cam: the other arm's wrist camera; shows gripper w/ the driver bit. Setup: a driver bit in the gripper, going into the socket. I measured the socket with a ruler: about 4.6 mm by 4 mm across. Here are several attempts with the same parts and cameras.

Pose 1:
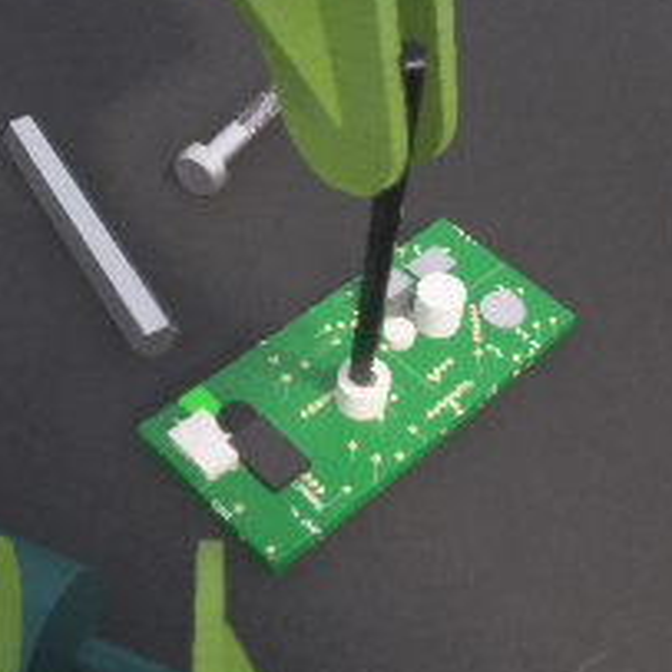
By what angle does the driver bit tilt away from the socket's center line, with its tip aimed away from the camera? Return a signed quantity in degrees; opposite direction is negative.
12.0

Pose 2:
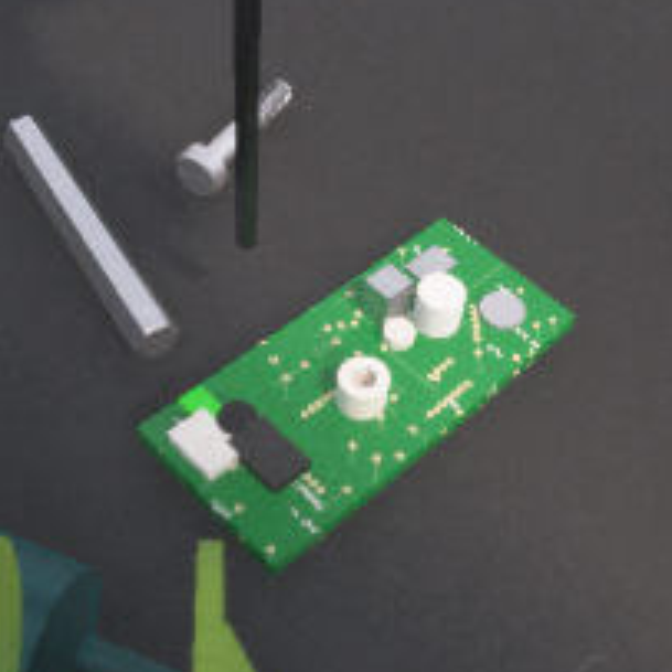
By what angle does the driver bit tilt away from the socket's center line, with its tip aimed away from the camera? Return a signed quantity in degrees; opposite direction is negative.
0.0

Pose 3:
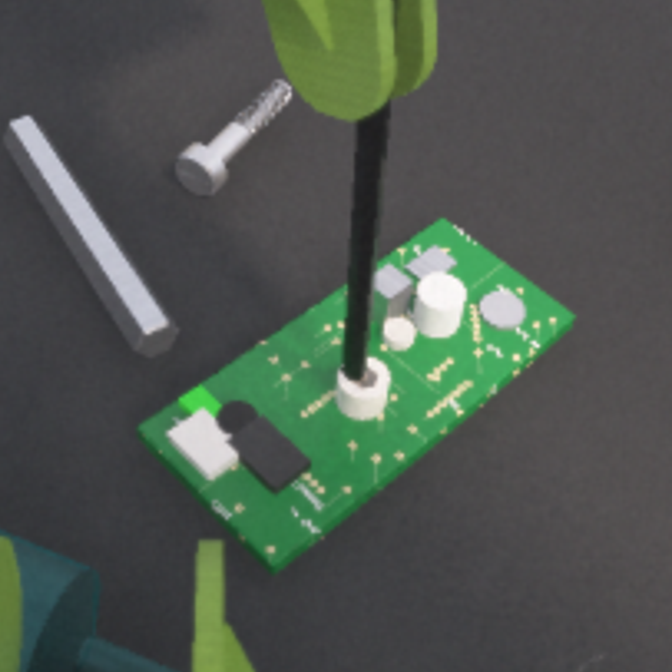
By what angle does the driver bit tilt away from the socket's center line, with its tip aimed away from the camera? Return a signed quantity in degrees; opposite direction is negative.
2.4

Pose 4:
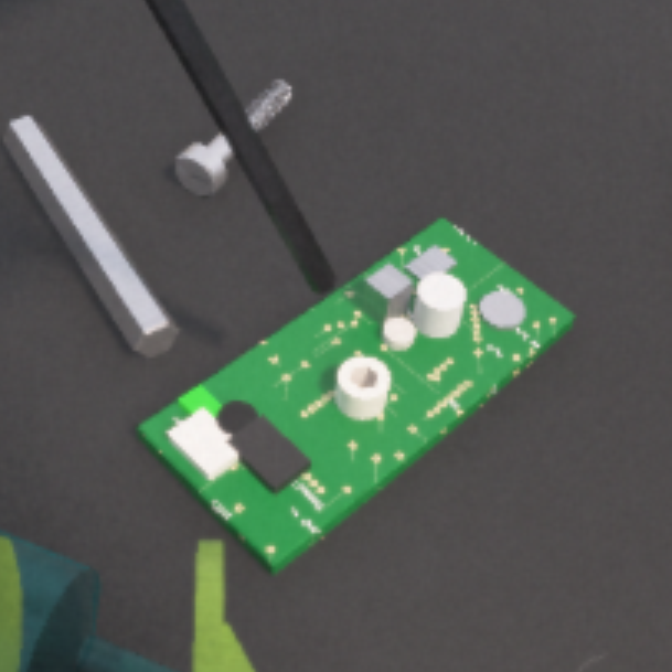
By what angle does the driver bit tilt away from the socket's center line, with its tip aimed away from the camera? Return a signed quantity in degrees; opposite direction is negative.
-4.2

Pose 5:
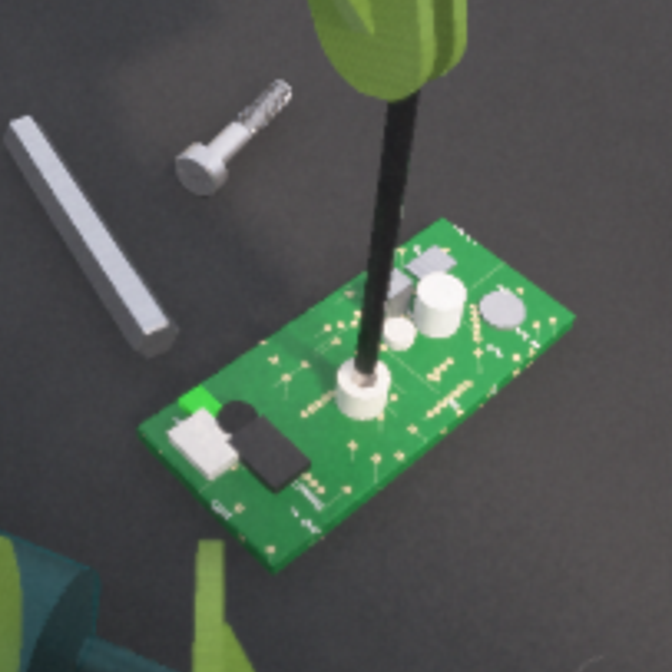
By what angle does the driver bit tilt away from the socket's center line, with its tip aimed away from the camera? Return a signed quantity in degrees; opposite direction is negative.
0.0

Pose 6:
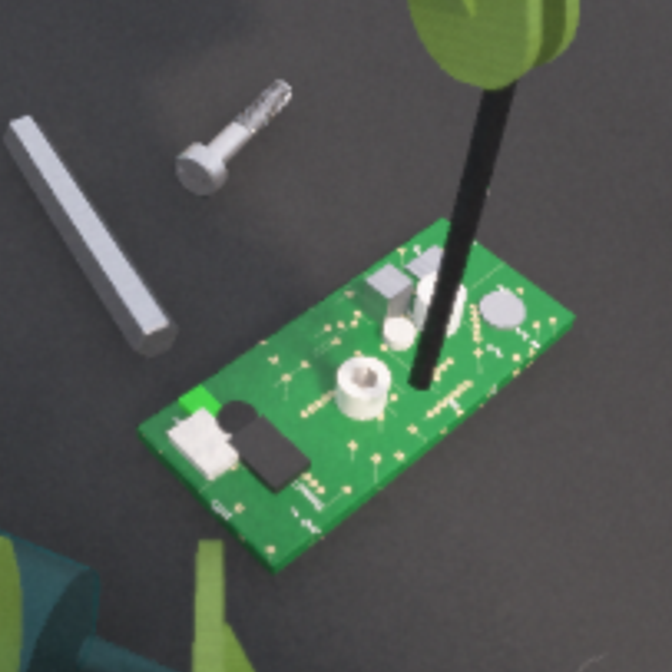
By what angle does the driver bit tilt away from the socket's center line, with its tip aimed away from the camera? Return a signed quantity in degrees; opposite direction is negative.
-2.3

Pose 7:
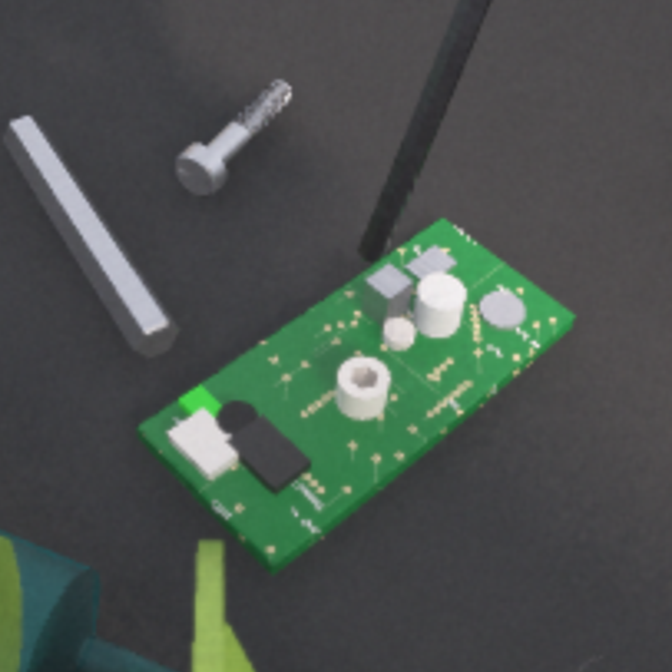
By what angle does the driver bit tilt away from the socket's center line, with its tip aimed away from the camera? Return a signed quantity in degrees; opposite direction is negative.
-16.7

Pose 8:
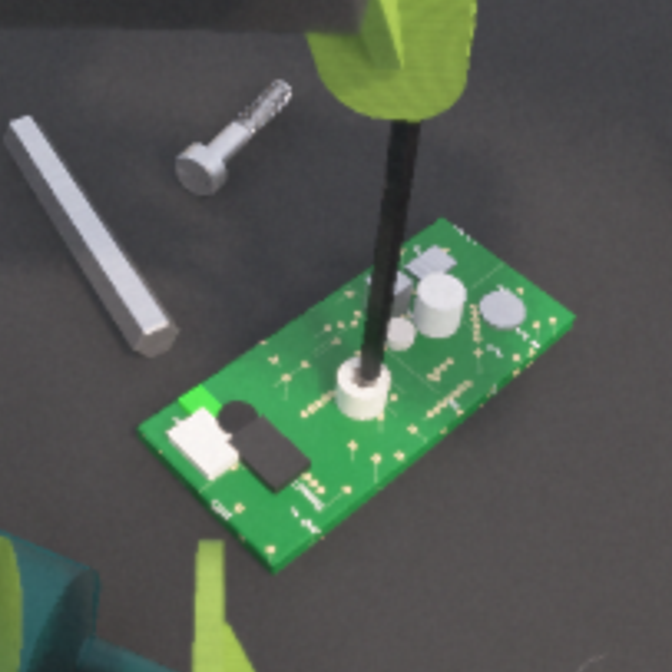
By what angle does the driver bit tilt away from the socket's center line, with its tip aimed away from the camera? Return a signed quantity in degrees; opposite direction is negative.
0.0
